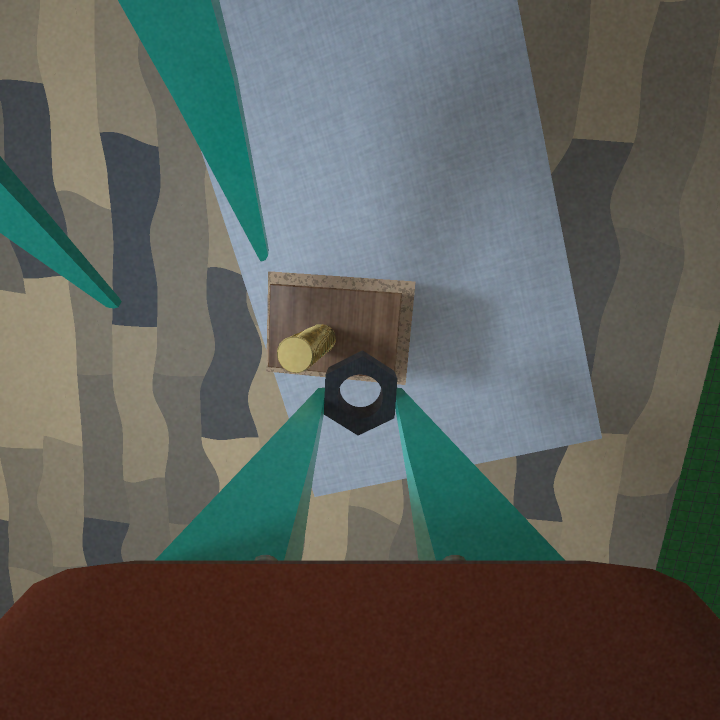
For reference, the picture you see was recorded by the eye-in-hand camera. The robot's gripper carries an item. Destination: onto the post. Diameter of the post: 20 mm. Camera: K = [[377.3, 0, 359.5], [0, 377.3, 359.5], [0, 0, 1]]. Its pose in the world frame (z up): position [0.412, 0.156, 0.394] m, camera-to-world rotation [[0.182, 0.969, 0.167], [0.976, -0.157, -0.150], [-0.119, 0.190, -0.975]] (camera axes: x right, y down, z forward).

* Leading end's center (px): (360, 387)
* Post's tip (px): (294, 355)
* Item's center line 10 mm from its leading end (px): (360, 392)
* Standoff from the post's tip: 7.8 mm
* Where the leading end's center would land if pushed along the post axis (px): (362, 383)
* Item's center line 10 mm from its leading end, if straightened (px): (357, 392)

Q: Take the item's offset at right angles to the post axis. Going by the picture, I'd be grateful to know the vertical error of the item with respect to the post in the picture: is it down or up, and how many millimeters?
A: Down, 13.9 mm

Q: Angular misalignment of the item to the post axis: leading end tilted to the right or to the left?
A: Left

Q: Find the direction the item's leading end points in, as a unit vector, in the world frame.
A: [-0.01, -0.12, -0.99]

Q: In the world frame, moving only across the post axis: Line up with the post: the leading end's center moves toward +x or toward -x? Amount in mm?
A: 20.0 mm -x

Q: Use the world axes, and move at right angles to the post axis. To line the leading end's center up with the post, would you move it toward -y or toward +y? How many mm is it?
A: 31.9 mm -y

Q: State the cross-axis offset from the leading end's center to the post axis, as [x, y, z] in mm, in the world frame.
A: [-20.0, -31.9, 0.0]

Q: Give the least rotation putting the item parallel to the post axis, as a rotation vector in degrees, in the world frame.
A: [7, -1, 0]
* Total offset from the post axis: 37.6 mm
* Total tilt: 7°
